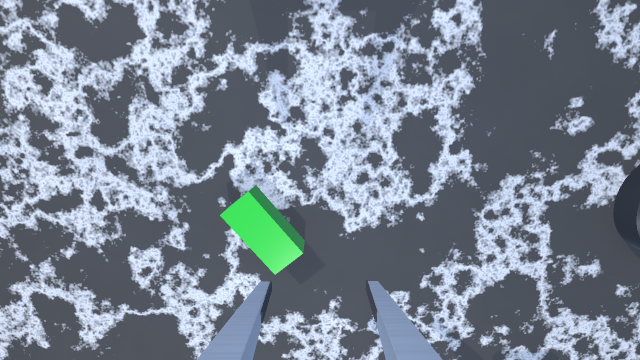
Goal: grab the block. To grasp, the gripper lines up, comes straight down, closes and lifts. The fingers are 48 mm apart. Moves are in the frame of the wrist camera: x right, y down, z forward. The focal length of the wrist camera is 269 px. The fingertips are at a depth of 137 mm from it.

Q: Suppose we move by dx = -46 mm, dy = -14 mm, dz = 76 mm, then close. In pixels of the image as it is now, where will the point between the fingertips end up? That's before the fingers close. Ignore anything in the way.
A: (260, 230)

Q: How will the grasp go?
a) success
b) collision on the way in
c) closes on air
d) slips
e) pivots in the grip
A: a
